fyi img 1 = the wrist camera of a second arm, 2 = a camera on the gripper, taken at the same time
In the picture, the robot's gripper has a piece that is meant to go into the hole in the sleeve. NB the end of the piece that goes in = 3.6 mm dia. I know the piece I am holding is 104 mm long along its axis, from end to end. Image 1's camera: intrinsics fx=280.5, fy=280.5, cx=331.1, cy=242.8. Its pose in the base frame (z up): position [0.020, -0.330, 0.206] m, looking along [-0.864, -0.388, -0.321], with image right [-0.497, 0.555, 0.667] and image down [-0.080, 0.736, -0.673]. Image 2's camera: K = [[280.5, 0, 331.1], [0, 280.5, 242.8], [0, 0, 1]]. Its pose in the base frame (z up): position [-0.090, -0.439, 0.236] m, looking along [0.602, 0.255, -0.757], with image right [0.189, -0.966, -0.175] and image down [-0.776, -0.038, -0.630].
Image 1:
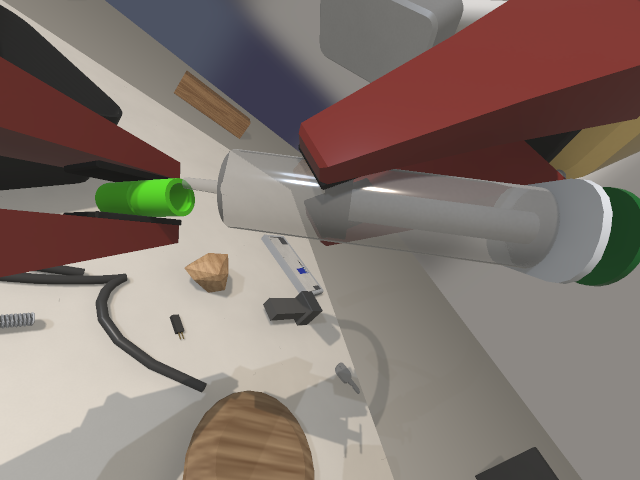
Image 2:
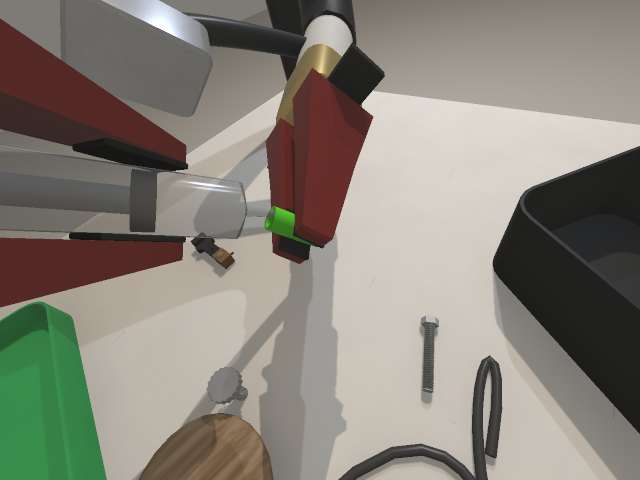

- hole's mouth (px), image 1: (181, 197)
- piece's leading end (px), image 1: (185, 182)
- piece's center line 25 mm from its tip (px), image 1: (279, 195)
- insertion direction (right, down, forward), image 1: [-0.96, -0.01, 0.27]
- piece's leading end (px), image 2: (273, 213)
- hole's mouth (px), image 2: (270, 217)
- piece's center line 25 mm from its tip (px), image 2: (200, 206)
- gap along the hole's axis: 0.5 mm
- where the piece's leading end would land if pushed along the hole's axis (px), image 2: (274, 214)
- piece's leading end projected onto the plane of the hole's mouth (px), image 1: (183, 182)
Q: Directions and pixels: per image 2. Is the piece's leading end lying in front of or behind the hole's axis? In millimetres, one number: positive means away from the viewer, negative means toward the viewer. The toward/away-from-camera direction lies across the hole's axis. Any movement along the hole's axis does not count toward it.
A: -3.5
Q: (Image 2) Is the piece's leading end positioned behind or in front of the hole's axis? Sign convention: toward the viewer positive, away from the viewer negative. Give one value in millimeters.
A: 3.5
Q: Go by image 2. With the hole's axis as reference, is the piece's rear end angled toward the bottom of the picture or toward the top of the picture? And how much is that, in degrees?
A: 15 deg down
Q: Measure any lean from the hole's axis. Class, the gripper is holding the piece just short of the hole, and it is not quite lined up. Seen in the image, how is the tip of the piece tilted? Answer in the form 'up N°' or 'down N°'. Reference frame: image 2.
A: up 15°
